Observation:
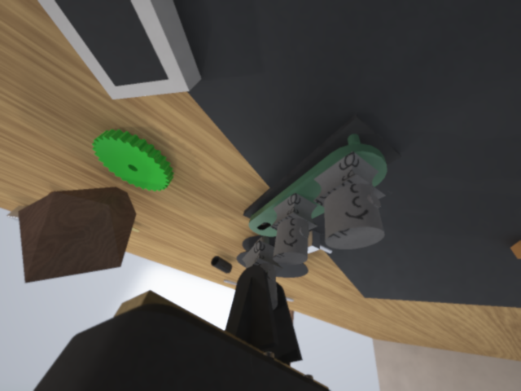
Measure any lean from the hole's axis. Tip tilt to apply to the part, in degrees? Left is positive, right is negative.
-8°
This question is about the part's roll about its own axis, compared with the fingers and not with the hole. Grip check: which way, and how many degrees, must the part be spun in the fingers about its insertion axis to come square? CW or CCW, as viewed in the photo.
CW 24°
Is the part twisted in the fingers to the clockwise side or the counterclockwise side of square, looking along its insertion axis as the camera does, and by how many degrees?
the counterclockwise side, 24 degrees
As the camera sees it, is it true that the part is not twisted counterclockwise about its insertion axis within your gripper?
No
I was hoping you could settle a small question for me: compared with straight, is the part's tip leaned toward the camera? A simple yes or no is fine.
No
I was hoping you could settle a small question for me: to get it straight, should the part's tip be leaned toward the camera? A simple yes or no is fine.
Yes
